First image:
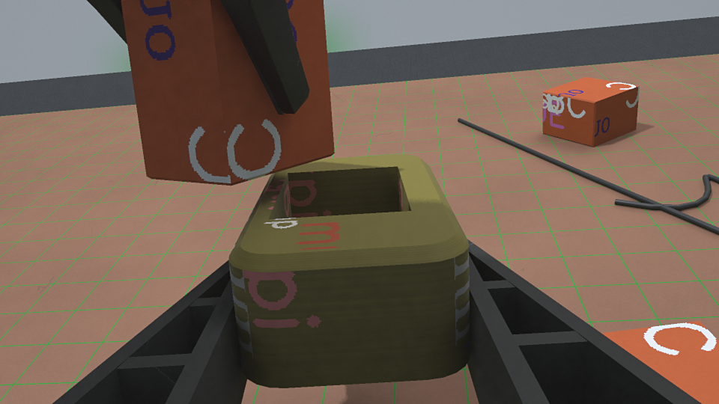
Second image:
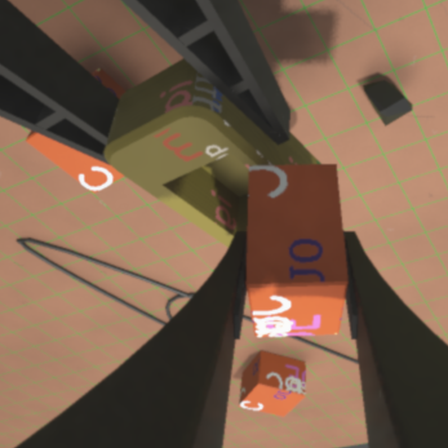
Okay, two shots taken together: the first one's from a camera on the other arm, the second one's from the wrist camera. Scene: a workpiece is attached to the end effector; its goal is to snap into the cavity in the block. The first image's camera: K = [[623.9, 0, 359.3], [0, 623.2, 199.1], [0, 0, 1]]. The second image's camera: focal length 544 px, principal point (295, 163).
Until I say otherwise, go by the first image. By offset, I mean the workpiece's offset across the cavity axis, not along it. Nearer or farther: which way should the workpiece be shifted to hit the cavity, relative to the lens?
Nearer

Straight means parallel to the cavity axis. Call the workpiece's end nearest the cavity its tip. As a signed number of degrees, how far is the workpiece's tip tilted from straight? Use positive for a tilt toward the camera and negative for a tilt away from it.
+3°

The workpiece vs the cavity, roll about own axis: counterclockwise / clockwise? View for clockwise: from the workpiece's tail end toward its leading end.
clockwise

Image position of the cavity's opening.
(341, 189)

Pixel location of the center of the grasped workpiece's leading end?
(245, 167)

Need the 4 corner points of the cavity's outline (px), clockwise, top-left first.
(287, 173), (397, 166), (411, 210), (268, 219)

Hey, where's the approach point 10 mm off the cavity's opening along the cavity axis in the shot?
(338, 141)

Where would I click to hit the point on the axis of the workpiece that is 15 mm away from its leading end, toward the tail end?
(237, 93)

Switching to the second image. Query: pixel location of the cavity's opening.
(233, 199)

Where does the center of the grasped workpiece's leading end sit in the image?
(292, 197)

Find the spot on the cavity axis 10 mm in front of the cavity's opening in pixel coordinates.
(231, 227)

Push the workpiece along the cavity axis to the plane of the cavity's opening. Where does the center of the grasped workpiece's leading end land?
(293, 182)

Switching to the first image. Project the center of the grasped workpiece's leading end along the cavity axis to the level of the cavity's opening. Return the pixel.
(248, 191)
